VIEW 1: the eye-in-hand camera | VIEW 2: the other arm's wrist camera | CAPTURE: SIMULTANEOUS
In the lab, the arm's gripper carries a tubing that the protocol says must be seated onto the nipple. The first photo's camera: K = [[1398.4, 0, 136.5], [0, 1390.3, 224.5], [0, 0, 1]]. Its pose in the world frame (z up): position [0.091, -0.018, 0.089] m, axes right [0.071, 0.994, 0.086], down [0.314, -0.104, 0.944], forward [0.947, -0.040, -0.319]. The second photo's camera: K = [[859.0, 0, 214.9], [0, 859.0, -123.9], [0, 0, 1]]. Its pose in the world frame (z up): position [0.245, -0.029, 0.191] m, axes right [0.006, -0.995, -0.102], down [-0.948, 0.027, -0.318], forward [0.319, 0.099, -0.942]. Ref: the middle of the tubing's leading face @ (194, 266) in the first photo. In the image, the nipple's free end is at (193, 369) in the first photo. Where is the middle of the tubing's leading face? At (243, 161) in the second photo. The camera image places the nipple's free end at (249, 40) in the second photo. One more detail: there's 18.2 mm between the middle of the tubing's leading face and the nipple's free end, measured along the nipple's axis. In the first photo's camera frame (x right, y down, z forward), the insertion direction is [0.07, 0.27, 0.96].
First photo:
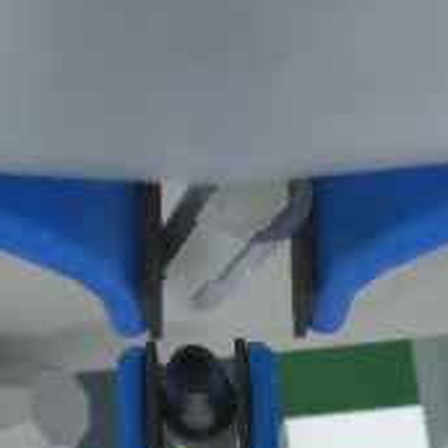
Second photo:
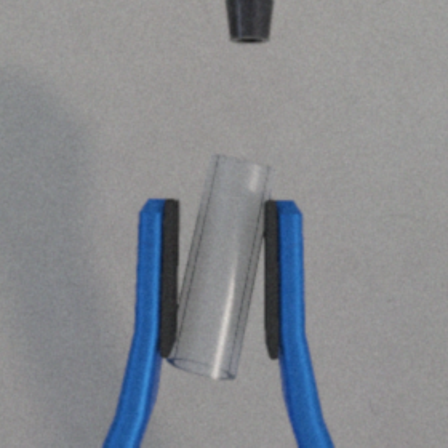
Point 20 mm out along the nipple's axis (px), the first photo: (187, 338)
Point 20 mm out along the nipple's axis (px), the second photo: (250, 170)
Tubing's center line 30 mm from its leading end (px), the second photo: (201, 363)
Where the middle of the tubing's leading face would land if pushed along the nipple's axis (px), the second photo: (243, 50)
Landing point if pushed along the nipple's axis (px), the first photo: (198, 300)

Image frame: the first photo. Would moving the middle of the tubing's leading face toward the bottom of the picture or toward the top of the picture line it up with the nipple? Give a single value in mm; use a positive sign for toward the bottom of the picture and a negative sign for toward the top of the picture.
9

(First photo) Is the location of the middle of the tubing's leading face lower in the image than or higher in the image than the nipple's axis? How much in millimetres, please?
Higher, 9 mm

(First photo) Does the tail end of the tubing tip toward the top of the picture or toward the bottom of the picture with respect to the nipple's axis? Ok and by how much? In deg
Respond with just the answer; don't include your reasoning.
0°

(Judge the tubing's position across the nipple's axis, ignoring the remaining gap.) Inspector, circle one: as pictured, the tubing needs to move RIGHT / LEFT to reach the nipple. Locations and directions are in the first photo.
Left

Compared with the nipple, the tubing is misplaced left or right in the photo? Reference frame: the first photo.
Right

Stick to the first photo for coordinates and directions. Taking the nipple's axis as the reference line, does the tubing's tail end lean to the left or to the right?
Right

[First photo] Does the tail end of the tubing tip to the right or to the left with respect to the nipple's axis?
Right

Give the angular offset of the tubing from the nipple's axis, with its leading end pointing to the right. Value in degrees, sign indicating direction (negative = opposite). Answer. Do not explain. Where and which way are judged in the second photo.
12

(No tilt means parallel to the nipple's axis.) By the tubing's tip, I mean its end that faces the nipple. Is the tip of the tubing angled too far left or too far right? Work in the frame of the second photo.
Too far right

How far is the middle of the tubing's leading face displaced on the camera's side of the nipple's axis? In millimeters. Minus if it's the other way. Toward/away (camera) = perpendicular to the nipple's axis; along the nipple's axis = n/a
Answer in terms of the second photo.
-9

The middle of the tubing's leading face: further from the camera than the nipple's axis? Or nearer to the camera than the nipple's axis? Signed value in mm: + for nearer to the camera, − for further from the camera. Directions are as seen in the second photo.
-9
